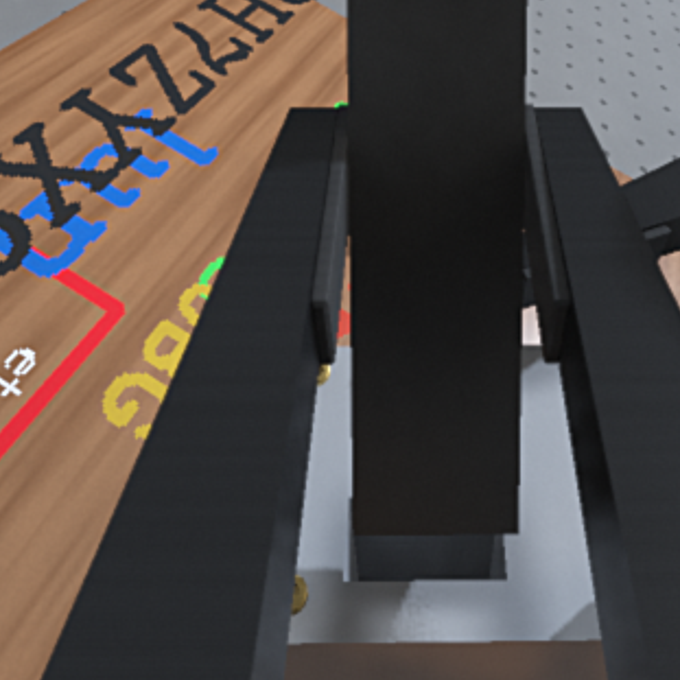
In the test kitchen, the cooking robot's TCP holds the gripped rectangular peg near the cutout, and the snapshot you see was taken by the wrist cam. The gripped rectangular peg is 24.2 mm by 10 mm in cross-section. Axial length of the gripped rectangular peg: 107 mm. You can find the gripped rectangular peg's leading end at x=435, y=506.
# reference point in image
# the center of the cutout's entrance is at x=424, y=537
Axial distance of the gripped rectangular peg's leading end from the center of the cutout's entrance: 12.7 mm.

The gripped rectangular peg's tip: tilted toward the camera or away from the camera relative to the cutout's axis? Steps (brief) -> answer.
Tip at x=435, y=506
50 mm back along its center line: x=435, y=190
If it were straight, that would be at x=439, y=314
The difference has a component of 148.0 px away from the camera
At about 6.57 px/mm, that's 148.0 / 6.57 = 22.5 mm
Its back end leans asin(22.5 / 50) = 27° that way, so its tip points toward the camera
Answer: toward
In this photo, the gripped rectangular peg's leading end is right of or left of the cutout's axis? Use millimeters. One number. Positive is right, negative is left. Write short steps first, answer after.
Tip at x=435, y=506, cutout at x=424, y=537
Gap along the axis ≈ 12.7 mm
Pushed straight in, it lands at x=434, y=540
Its miss has a component of 9.6 px right
Scale that way ≈ 6.16 px/mm
Offset = 9.6 / 6.16 = 1.6 mm
Answer: +1.6
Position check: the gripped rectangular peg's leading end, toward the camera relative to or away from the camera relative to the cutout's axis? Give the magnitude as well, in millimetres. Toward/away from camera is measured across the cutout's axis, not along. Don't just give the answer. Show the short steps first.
Tip at x=435, y=506, cutout at x=424, y=537
Gap along the axis ≈ 12.7 mm
Pushed straight in, it lands at x=434, y=540
Its miss has a component of 3.5 px toward the camera
Scale that way ≈ 7.37 px/mm
Offset = 3.5 / 7.37 = 0.5 mm
Answer: toward, 0.5 mm
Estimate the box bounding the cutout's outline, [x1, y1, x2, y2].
[342, 496, 507, 581]
